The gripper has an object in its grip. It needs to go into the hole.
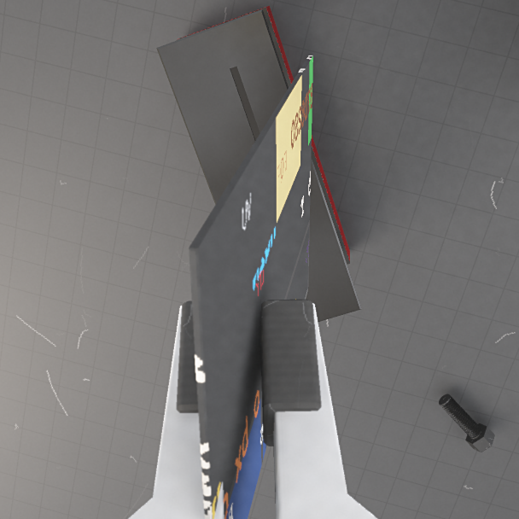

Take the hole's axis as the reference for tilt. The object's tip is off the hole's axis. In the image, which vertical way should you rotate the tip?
Down
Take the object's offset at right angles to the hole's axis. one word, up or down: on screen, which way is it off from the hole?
up
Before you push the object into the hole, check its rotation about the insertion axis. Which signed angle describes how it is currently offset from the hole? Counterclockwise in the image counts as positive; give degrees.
-19°
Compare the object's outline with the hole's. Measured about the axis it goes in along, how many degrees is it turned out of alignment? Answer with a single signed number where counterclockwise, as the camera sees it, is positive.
-19 degrees
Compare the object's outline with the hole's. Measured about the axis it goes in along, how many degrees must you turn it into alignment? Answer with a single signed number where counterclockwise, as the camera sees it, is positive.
+19 degrees
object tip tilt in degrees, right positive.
9
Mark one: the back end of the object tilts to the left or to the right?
left
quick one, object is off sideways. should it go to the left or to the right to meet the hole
to the left
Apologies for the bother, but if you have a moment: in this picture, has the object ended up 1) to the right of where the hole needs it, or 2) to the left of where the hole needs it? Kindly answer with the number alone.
1
